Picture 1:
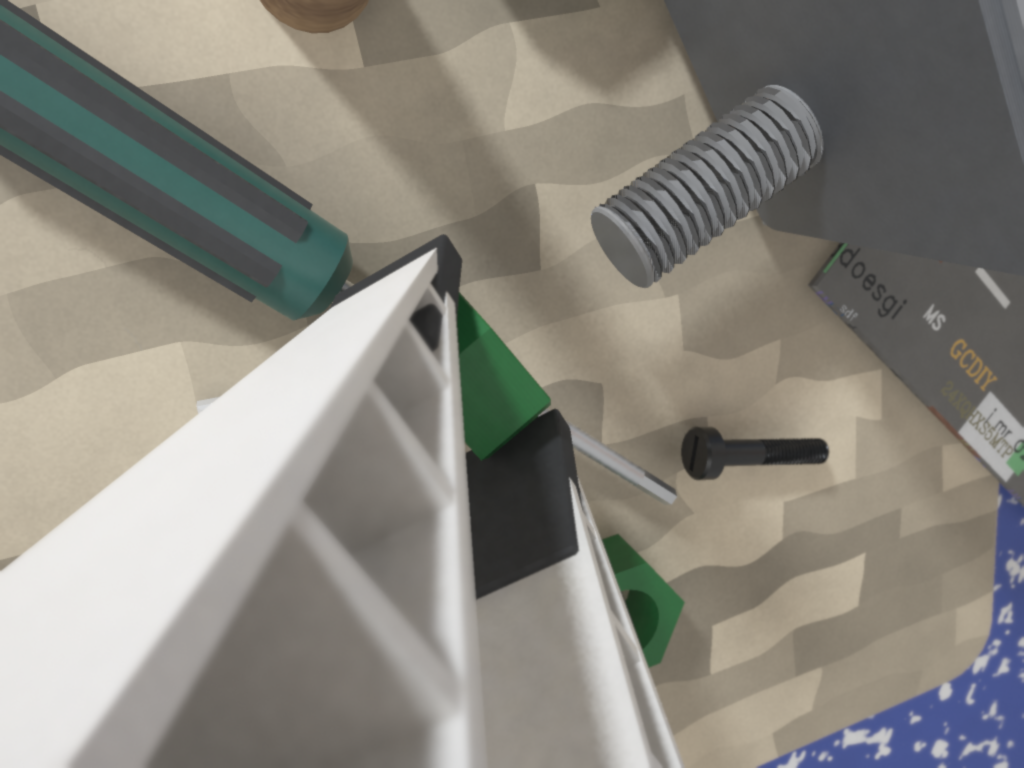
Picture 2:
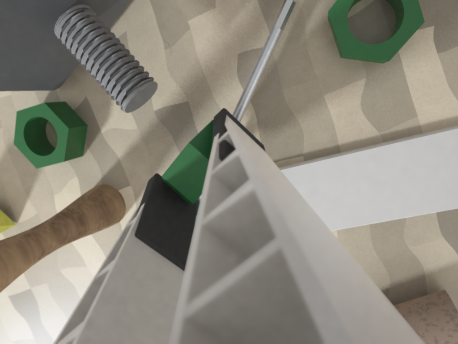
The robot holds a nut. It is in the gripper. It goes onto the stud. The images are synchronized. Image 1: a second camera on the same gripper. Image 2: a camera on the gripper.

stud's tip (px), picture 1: (618, 250)
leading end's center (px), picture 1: (498, 339)
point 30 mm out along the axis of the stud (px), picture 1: (467, 359)
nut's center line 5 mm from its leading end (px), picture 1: (474, 360)
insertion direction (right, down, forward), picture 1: [0.80, -0.59, 0.11]
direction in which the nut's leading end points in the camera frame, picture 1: [0.76, -0.65, 0.00]
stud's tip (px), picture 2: (141, 98)
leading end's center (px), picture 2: (186, 151)
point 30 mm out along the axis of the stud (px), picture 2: (198, 162)
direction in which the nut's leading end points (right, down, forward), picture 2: [-0.75, -0.66, -0.03]
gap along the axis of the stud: 24.3 mm
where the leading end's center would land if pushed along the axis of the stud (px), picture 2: (140, 98)
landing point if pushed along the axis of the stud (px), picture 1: (620, 251)

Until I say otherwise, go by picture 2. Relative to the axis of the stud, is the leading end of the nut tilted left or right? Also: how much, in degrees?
left, 8°

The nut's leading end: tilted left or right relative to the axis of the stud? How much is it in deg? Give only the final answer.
left, 8°

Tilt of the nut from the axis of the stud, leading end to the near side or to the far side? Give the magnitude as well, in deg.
near side, 1°

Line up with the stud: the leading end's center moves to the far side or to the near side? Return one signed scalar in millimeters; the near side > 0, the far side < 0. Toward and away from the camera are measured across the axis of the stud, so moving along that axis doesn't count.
-0.8

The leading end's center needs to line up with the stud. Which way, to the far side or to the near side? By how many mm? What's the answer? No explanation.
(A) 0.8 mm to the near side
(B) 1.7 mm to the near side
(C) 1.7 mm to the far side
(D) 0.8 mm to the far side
D

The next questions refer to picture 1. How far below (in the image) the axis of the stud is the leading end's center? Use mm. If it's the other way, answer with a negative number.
0.3
